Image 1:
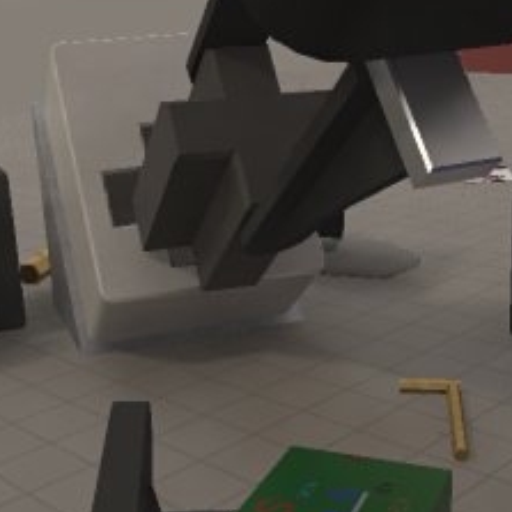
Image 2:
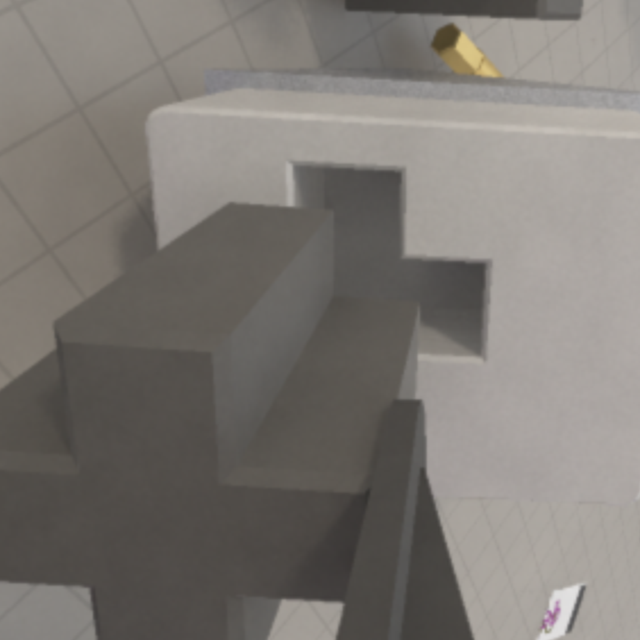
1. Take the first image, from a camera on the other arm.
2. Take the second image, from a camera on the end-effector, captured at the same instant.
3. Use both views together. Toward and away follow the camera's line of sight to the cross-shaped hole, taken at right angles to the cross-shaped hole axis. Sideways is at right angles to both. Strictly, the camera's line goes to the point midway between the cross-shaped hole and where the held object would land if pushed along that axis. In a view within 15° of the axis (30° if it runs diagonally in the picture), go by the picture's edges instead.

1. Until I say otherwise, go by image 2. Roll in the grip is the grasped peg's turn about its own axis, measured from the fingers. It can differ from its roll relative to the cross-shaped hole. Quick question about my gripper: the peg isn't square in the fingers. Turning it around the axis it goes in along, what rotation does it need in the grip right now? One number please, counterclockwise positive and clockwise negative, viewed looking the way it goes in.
4°

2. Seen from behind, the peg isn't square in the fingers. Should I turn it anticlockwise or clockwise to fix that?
anticlockwise

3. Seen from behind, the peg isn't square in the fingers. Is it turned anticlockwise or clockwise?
clockwise

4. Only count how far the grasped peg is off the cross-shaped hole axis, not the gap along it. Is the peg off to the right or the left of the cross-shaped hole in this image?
The left

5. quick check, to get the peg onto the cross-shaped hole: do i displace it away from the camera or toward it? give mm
toward the camera, 9 mm

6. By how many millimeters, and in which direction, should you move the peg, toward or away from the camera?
9 mm toward the camera
